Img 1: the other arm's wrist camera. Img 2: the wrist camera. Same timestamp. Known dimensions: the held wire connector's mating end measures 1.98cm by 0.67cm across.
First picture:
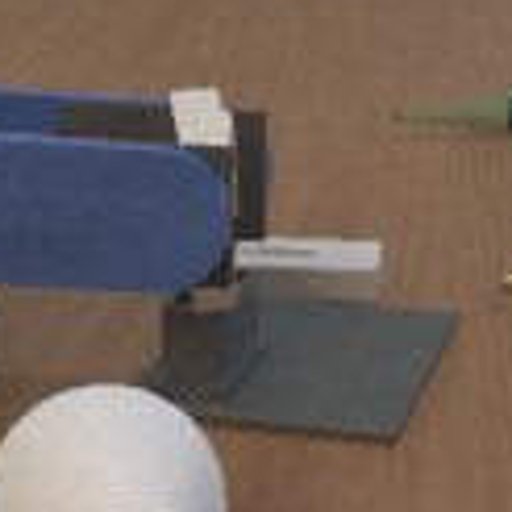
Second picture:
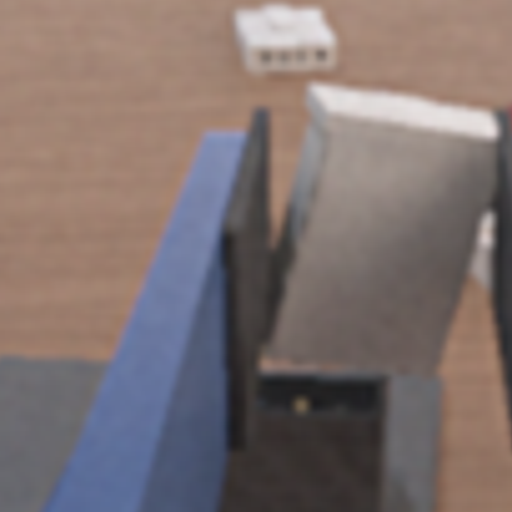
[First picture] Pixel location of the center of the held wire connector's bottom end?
(210, 277)

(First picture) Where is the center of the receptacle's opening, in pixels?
(211, 286)

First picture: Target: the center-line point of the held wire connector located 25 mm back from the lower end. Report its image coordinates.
(201, 138)

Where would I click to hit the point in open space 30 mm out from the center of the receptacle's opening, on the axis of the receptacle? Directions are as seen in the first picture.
(211, 106)

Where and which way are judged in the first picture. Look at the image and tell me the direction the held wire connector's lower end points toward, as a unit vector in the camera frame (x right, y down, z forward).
[0.02, 0.84, 0.54]

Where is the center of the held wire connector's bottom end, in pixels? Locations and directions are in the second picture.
(344, 354)

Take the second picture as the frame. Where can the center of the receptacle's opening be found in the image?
(281, 391)

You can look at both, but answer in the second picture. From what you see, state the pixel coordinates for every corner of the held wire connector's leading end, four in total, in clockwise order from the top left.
(250, 329), (418, 347), (438, 379), (264, 362)

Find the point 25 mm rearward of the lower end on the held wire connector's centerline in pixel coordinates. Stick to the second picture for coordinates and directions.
(407, 139)

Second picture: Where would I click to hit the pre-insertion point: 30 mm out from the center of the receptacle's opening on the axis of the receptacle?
(277, 122)

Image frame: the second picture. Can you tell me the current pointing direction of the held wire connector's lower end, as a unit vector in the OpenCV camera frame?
[-0.26, 0.93, 0.25]

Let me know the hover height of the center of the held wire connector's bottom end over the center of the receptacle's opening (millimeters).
3.7 mm

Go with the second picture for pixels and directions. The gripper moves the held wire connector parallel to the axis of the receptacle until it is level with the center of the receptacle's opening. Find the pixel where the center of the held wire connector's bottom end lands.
(344, 386)

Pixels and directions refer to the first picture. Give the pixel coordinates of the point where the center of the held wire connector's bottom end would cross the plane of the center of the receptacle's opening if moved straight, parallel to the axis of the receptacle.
(210, 299)

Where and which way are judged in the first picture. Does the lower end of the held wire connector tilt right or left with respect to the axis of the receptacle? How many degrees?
Right, 3.2 degrees

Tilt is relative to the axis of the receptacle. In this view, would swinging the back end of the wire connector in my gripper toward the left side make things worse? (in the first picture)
Yes

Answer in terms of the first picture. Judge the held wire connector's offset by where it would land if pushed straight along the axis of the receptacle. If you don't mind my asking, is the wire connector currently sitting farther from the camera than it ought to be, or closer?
closer

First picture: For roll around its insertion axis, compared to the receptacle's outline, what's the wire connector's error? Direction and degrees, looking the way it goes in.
Counterclockwise 22.3°

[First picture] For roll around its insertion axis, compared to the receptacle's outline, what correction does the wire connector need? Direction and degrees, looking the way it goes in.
Clockwise 22.3°

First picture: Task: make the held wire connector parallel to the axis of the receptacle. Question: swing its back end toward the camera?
No

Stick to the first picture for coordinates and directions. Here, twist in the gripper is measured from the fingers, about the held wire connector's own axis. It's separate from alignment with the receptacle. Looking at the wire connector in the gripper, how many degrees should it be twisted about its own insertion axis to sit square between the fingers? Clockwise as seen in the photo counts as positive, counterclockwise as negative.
18.3°

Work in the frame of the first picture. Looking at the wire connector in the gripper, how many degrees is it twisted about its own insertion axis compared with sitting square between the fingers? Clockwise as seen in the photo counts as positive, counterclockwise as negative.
-18.3°

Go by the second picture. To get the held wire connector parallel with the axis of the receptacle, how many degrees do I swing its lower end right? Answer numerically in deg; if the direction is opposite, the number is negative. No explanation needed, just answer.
15.3

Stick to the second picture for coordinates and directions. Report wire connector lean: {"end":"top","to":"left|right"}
{"end":"top","to":"right"}
